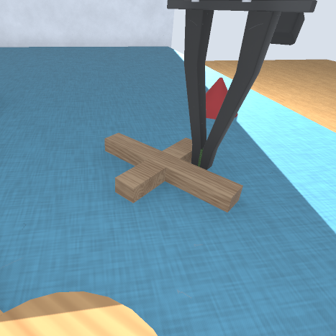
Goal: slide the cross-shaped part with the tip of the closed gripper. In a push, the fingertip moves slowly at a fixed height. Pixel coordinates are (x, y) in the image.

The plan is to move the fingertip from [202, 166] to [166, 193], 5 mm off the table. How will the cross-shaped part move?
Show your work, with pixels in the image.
In the image, it goes mostly left.
The center of mass is at [163, 165].
The push's line passes below the center of mass.
Pushing left, below the center of mass, turns it clockwise.
Answer: It slides, and turns clockwise by about 35° (seen from above).
